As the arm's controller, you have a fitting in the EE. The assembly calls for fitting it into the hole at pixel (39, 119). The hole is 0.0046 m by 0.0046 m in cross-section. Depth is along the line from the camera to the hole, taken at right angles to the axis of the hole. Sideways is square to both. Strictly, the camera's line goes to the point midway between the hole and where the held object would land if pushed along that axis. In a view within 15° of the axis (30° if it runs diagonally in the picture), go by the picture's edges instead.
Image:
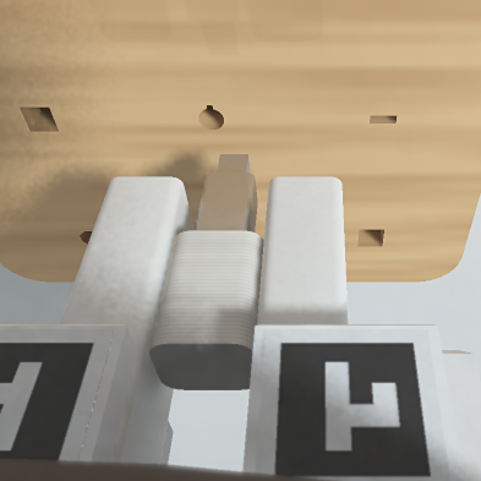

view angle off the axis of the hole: 42 deg
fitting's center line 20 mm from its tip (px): (220, 271)
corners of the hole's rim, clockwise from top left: (19, 106), (49, 106), (59, 131), (30, 131)
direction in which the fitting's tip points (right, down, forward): [0.00, -0.75, 0.66]
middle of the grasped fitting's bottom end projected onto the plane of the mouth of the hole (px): (242, 118)
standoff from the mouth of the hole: 0.0112 m
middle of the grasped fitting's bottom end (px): (235, 164)
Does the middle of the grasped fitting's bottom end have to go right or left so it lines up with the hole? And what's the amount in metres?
0.0284 m left
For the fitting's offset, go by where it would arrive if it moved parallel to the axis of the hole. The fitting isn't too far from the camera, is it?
No, it isn't.
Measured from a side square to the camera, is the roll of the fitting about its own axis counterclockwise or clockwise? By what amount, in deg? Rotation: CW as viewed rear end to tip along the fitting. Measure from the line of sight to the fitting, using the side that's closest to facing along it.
12 deg counterclockwise
